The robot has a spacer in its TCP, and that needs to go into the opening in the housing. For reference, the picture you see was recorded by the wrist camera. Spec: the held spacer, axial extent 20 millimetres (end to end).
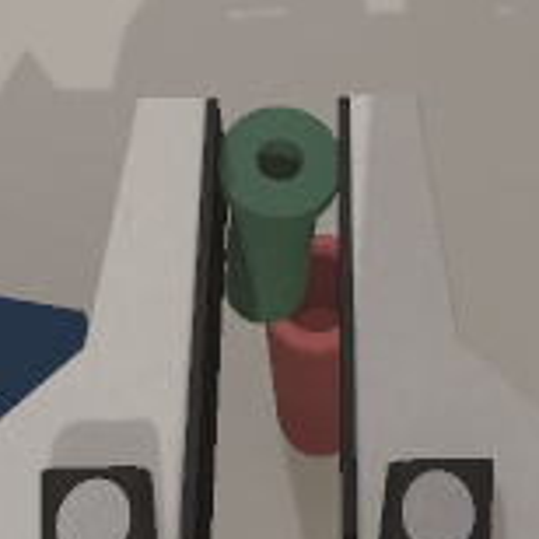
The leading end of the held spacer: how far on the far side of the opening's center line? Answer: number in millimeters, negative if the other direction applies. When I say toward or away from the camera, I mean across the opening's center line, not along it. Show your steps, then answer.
Tip at (265,283), opening at (318,290)
Gap along the axis ≈ 25.6 mm
Pushed straight in, it lands at (274,361)
Its miss has a component of 66.2 px nearer to the camera
Scale that way ≈ 9.74 px/mm
Offset = 66.2 / 9.74 = 6.8 mm
So: -6.8

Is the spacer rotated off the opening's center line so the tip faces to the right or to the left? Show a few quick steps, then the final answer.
Tip at (265,283)
20 mm back along its center line: (279,160)
If it were straight, that would be at (255,201)
The difference has a component of 27.0 px to the right
At about 12.55 px/mm, that's 27.0 / 12.55 = 2.2 mm
Its tail end leans asin(2.2 / 20) = 6° that way, so its tip points to the left
So: left

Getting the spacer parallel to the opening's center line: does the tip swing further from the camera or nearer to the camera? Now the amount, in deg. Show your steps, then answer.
Tip at (265,283)
20 mm back along its center line: (279,160)
If it were straight, that would be at (255,201)
The difference has a component of 39.8 px further from the camera
At about 12.29 px/mm, that's 39.8 / 12.29 = 3.2 mm
Its tail end leans asin(3.2 / 20) = 9° that way, so its tip points nearer to the camera
So: further, 9°

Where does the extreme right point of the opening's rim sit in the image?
(356,286)

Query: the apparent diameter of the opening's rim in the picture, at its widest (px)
80 px

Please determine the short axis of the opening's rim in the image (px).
76 px

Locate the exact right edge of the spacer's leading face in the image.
(305,281)
